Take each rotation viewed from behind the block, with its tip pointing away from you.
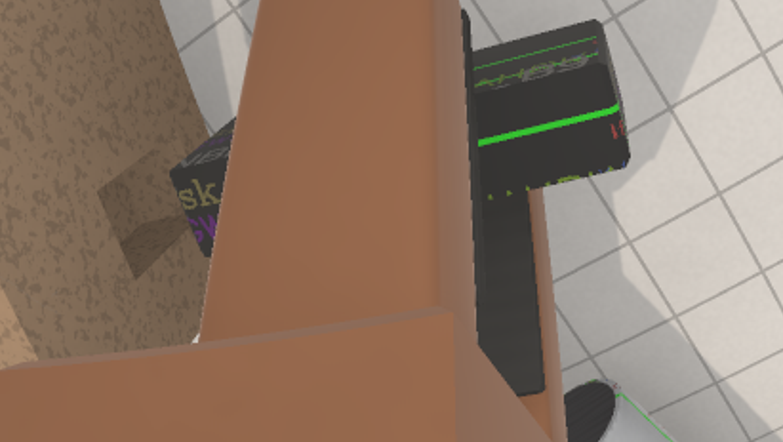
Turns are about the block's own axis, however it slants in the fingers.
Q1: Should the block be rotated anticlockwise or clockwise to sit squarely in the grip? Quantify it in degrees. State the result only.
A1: Anticlockwise, 31.9°
